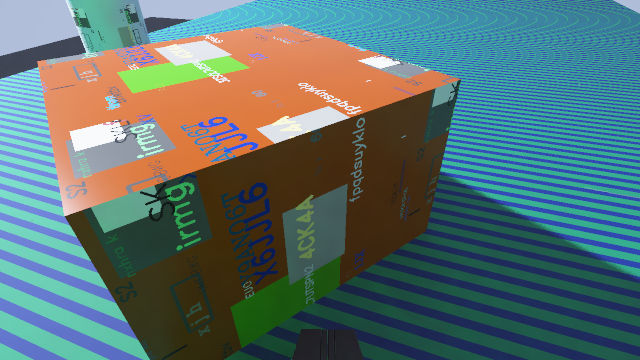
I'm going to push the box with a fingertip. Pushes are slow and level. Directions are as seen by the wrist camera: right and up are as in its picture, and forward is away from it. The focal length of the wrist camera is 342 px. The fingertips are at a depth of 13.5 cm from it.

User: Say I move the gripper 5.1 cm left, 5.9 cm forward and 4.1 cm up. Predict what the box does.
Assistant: It slides, and turns clockwise by about 15° (seen from above).
